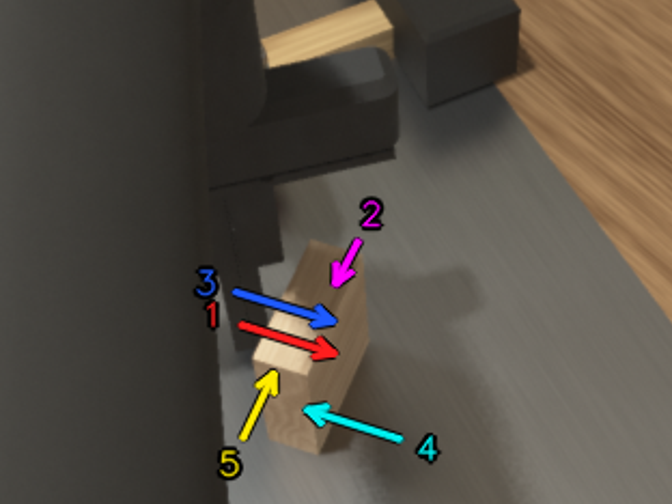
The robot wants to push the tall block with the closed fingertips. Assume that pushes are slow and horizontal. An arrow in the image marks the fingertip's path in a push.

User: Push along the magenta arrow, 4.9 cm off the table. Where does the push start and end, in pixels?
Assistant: From (358, 241) to (335, 283)

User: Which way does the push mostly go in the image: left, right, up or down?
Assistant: down

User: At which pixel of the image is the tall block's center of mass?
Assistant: (314, 349)

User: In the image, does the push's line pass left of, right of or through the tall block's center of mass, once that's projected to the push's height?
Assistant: Through it

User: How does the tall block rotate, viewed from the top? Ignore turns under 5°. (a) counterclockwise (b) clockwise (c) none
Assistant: c
